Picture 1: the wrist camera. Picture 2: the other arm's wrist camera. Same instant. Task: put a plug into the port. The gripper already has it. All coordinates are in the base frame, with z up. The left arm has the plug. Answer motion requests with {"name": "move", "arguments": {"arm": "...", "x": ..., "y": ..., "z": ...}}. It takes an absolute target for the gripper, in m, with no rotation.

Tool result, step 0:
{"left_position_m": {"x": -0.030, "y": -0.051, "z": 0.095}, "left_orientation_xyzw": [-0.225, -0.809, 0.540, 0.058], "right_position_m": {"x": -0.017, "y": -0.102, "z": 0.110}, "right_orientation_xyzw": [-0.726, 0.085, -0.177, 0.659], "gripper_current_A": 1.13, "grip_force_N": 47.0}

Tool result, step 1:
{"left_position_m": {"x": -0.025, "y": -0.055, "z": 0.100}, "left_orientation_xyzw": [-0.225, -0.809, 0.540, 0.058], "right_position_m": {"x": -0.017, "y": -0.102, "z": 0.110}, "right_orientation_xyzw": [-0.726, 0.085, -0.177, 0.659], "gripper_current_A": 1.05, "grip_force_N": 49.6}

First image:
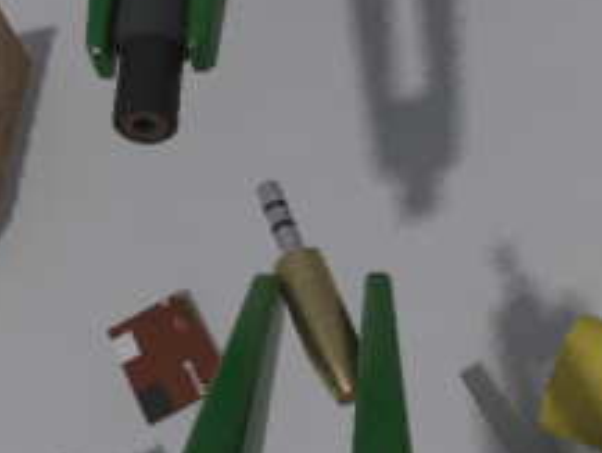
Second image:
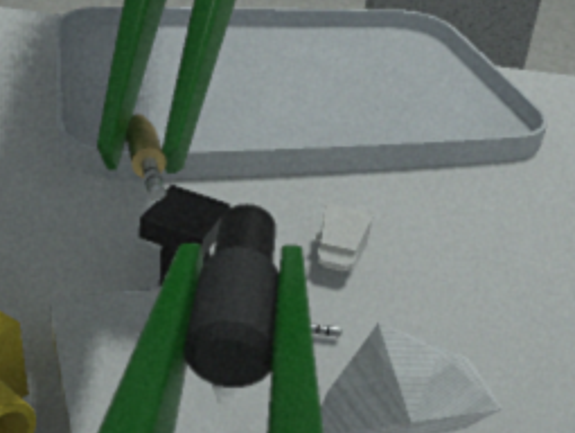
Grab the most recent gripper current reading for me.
1.05 A
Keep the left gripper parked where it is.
{"name": "move", "arguments": {"arm": "left", "x": -0.025, "y": -0.055, "z": 0.100}}
